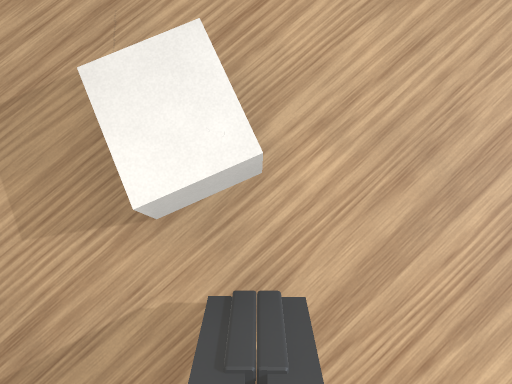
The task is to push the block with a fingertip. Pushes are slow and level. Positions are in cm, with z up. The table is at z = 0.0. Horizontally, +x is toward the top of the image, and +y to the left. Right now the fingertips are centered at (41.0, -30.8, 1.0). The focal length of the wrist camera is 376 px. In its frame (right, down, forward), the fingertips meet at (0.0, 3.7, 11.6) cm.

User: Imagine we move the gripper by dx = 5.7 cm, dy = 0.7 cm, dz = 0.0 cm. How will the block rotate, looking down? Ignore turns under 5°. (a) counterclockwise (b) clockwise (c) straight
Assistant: a
